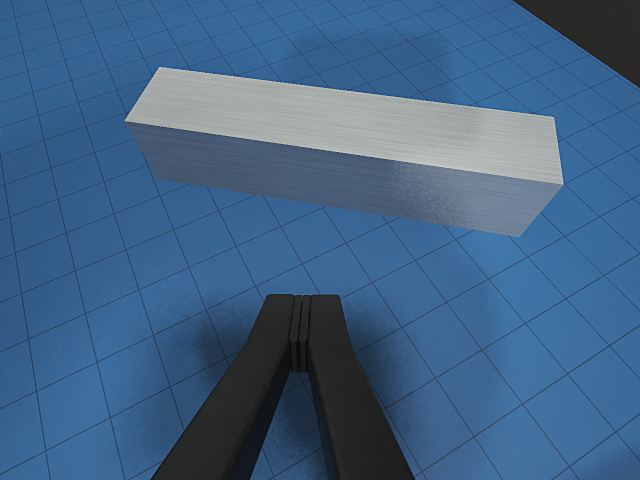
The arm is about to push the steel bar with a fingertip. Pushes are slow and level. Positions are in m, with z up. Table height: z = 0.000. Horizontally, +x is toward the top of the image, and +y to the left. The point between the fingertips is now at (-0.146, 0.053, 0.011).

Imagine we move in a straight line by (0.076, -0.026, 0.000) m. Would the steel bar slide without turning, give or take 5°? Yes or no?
No

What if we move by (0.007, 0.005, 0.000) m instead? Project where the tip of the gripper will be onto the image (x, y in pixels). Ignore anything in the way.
(287, 289)

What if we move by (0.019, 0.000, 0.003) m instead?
(304, 248)

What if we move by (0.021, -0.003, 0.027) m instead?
(310, 200)

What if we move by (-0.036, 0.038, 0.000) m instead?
(154, 440)
